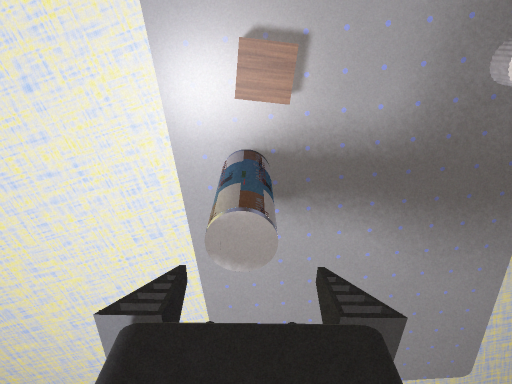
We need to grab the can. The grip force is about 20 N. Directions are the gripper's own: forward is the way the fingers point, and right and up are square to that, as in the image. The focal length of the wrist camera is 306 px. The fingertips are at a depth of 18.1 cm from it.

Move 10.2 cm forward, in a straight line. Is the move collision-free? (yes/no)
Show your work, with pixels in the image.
Path of the gripper's tip: (251, 273) to (253, 196)
Height above the table: 17.4 cm to 7.2 cm
After 8.7 cm, the body of the gripper hits the can at (278, 246).
Answer: no
